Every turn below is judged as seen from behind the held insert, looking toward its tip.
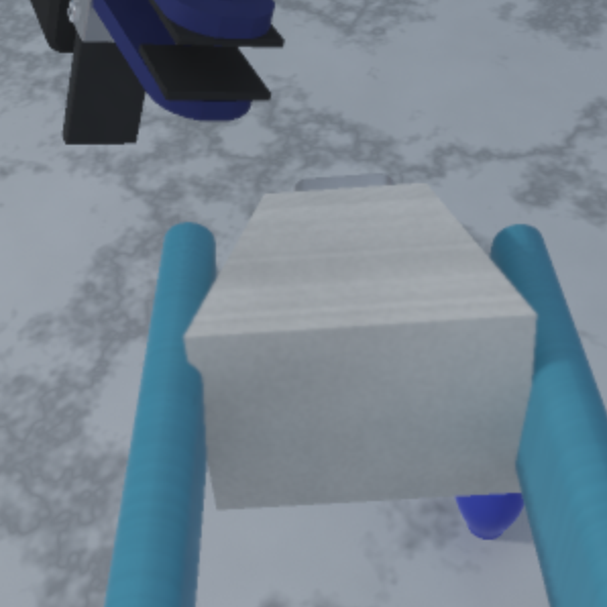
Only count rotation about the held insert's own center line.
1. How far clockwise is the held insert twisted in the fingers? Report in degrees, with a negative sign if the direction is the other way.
-5.4
